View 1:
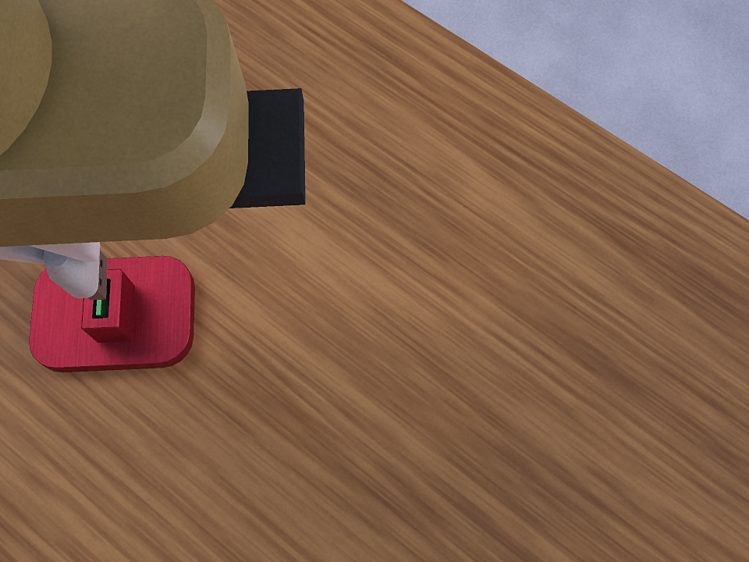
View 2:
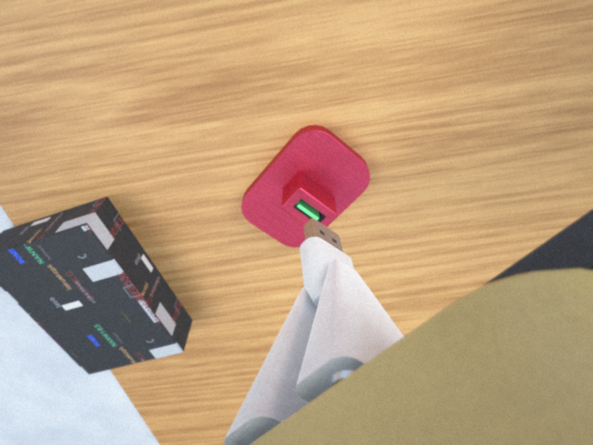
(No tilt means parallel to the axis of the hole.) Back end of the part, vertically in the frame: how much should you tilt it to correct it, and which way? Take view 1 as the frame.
4°, up
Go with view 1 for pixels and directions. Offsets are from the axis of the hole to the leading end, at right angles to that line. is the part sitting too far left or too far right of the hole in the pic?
too far right
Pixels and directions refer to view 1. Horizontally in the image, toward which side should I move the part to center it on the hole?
The left.
